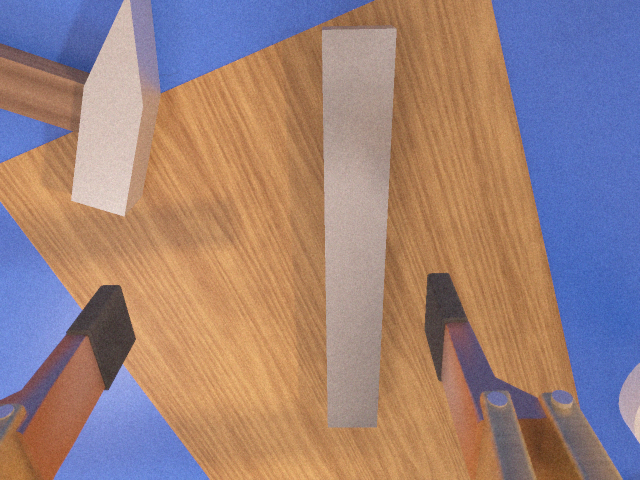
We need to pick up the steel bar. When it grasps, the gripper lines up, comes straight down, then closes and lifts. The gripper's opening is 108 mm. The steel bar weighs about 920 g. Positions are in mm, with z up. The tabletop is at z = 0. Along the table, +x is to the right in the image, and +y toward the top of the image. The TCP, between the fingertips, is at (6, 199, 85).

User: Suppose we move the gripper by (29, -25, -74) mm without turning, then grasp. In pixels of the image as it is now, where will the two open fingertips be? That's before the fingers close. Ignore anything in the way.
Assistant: (243, 268) and (452, 260)

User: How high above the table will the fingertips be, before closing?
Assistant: 11 mm

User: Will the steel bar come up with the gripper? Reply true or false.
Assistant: true

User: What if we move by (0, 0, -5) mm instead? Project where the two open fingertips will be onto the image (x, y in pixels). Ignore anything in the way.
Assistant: (134, 304) and (423, 294)

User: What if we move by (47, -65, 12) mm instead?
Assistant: (262, 463) and (533, 458)

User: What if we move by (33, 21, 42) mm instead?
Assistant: (181, 342) and (588, 330)

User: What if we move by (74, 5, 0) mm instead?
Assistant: (329, 304) and (637, 294)
